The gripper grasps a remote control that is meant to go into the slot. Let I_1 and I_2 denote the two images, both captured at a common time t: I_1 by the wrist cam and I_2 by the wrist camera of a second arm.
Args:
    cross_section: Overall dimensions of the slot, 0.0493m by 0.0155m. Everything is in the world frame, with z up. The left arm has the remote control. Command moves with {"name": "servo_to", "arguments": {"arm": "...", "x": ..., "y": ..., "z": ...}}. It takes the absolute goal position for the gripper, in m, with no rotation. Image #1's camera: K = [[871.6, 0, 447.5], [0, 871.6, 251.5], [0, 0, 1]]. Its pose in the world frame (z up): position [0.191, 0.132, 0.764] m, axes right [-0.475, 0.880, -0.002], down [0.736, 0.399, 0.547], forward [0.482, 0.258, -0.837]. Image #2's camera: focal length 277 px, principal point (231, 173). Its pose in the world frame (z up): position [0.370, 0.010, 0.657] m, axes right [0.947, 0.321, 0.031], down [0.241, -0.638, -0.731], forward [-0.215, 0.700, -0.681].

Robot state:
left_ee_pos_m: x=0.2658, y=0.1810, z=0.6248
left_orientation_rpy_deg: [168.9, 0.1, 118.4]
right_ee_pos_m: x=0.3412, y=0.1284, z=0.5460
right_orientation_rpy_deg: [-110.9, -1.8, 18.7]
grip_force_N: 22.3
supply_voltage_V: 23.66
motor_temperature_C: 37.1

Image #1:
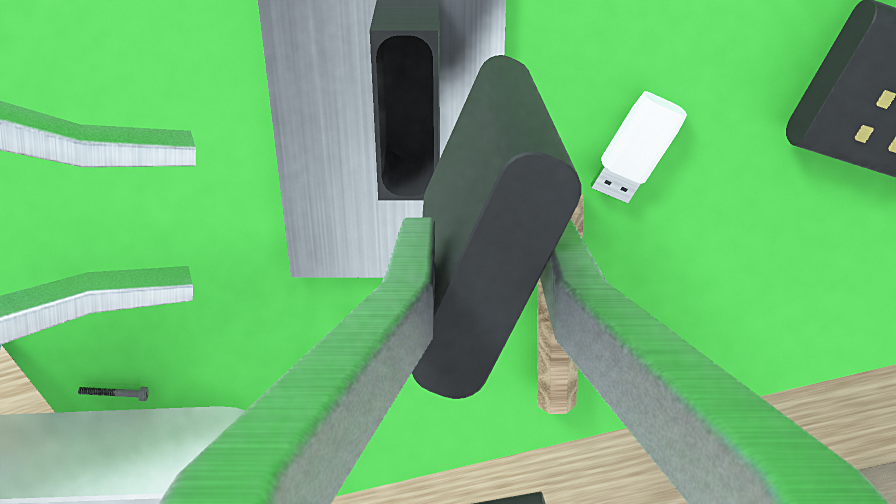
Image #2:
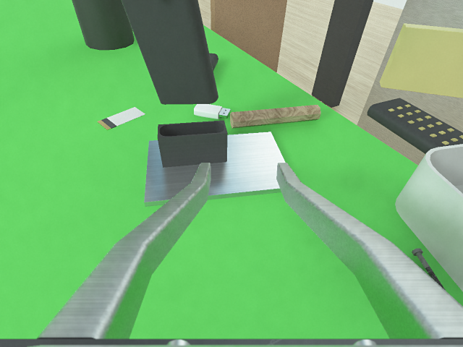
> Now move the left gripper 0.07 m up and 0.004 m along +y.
{"name": "servo_to", "arguments": {"arm": "left", "x": 0.2658, "y": 0.1850, "z": 0.6948}}
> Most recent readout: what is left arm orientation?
[168.9, 0.1, 118.4]
